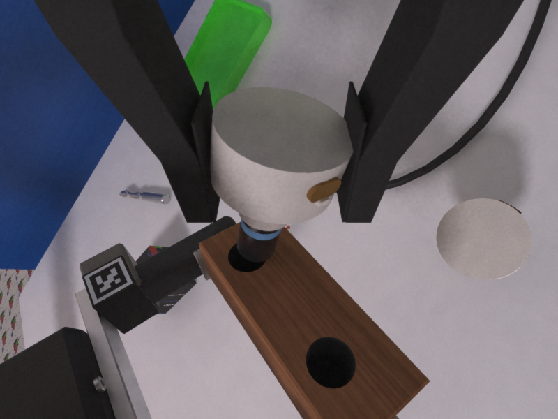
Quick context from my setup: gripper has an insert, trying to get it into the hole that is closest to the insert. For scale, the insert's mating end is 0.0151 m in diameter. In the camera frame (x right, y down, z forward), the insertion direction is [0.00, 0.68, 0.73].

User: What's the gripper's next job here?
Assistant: Tilt the insert's rear end 11° to the left, pivoting on its leading end. Shift the insert 4 mm to the left and 2 mm toward the viewer. Then slide it straight in.

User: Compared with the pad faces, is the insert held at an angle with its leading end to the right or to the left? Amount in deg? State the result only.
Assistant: 11° left
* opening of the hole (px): [247, 255]
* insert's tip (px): [255, 246]
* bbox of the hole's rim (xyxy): [228, 239, 267, 272]
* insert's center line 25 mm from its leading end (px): [266, 204]
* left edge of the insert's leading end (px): [237, 246]
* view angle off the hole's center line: 35°
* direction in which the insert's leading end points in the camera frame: [-0.19, 0.67, 0.72]
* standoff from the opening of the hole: 3 mm
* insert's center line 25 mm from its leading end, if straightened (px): [251, 203]
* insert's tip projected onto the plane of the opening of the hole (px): [256, 250]
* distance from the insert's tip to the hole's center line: 4 mm
